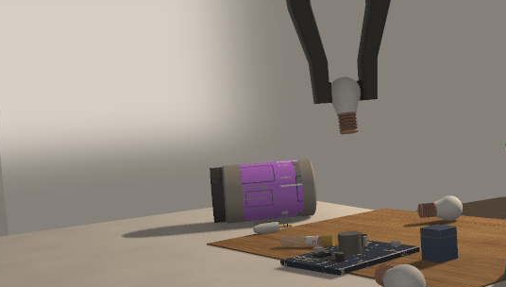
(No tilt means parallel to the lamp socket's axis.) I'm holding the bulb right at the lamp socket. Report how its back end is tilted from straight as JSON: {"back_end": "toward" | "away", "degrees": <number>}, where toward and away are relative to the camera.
{"back_end": "away", "degrees": 10}

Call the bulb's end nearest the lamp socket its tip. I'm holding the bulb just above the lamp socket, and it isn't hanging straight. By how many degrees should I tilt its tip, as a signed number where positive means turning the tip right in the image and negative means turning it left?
-3°

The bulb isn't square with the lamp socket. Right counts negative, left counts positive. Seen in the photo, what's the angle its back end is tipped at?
3°

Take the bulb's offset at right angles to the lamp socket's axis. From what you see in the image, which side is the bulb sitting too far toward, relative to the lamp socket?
The right

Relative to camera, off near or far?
Near
